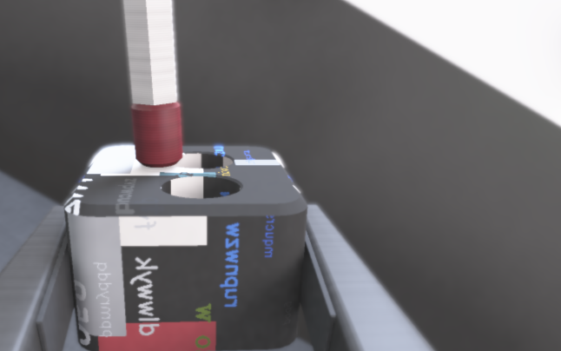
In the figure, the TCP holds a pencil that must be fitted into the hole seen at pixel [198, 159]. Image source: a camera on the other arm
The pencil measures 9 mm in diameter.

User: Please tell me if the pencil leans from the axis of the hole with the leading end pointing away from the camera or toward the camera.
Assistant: away
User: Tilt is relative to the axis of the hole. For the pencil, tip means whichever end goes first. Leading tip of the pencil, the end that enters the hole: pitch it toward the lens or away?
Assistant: Toward the lens
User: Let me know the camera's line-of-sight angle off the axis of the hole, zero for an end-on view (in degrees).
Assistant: 76°
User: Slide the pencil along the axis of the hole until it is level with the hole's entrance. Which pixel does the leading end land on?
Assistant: x=159, y=166
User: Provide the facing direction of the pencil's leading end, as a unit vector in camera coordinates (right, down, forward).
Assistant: [0.01, 0.90, 0.43]
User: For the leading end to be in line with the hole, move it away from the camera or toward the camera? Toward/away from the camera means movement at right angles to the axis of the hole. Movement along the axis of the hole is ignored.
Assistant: away
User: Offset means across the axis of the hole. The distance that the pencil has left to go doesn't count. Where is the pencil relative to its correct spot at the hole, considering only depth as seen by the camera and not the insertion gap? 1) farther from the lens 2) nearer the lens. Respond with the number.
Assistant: 2
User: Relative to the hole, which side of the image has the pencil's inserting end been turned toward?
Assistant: Right
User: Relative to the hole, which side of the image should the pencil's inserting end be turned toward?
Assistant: Left
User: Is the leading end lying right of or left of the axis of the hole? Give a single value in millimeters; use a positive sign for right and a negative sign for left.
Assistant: -8
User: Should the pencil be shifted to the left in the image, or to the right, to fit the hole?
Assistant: It should be shifted to the right.
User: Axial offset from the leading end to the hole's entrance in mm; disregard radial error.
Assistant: 1 mm
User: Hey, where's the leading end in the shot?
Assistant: x=159, y=162
